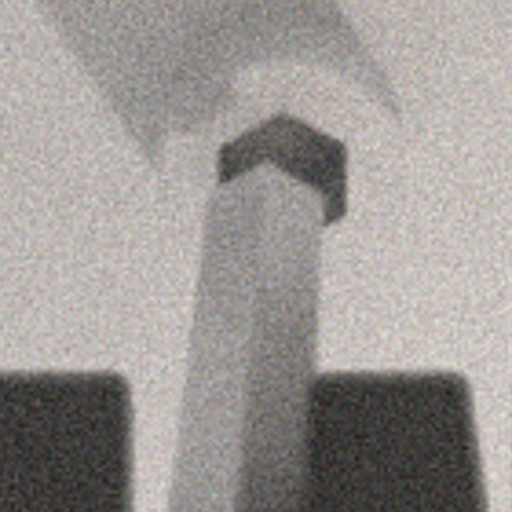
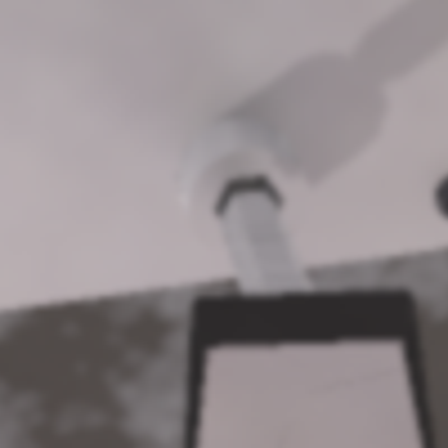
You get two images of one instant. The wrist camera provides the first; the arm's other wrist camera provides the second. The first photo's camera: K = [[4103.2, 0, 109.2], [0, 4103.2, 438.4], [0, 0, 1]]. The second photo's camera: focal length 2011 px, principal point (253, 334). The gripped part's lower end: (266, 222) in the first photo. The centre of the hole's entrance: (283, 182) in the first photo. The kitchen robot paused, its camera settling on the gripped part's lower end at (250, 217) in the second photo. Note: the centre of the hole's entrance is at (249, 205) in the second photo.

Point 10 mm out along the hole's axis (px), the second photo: (267, 259)
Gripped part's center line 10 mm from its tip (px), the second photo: (268, 266)
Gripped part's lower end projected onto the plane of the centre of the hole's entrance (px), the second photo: (243, 197)
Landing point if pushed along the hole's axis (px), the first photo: (263, 192)
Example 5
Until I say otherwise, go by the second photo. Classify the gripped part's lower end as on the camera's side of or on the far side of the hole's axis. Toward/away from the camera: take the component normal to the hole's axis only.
Camera's side
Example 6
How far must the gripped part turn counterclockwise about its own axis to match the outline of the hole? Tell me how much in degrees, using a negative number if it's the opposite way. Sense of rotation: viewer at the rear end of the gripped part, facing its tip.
1
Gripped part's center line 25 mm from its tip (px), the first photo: (246, 451)
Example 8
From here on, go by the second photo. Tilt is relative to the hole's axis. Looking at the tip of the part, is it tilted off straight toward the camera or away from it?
Away
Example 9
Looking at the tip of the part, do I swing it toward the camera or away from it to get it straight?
Toward
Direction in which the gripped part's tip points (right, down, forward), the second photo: [-0.15, -0.45, 0.88]
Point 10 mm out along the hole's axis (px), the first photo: (292, 260)
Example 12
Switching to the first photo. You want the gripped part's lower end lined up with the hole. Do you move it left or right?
Right
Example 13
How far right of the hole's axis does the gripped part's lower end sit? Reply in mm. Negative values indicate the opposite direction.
-0.9
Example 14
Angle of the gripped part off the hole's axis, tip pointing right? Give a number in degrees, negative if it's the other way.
4
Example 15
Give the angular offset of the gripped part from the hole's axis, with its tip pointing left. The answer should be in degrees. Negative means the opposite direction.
-4
